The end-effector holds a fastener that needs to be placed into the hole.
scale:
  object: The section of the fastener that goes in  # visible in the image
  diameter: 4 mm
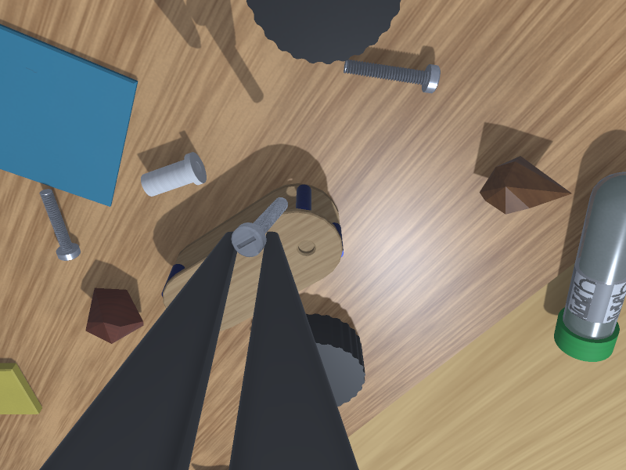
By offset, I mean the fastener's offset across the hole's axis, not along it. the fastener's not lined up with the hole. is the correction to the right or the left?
to the right
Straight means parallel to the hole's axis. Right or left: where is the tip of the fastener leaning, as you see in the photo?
right
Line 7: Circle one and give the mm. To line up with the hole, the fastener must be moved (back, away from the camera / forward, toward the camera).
Back, away from the camera, 21 mm
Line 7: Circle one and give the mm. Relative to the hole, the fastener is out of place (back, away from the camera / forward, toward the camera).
Forward, toward the camera, 21 mm
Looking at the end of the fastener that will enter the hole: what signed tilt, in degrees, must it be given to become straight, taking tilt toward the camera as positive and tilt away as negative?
9.2°
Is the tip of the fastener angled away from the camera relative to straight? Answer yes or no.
yes
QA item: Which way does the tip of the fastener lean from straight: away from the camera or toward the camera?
The tip leans 9.2° away from the camera.
